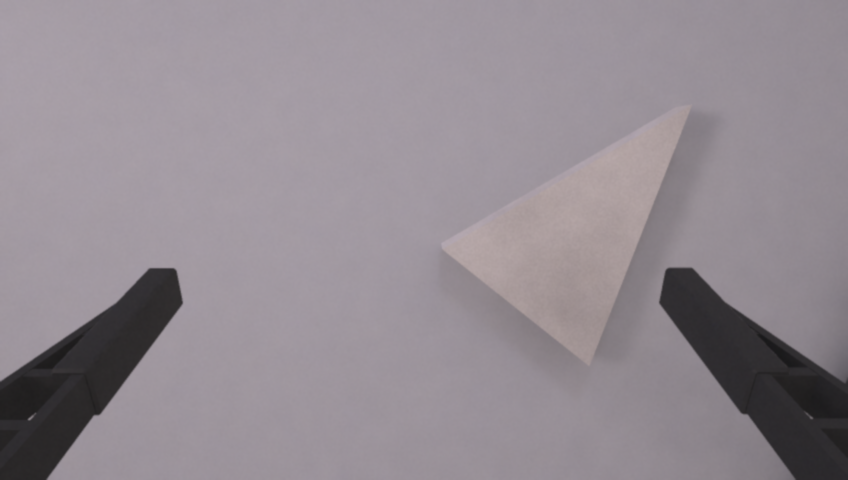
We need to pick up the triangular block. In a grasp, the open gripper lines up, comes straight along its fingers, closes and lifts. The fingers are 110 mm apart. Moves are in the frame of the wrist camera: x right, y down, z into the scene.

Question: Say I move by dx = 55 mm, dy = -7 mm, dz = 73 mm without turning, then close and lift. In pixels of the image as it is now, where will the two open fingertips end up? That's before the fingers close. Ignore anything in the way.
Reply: (421, 250) and (729, 250)

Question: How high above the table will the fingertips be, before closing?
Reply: 6 mm

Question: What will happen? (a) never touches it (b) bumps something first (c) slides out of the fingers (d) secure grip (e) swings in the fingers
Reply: d
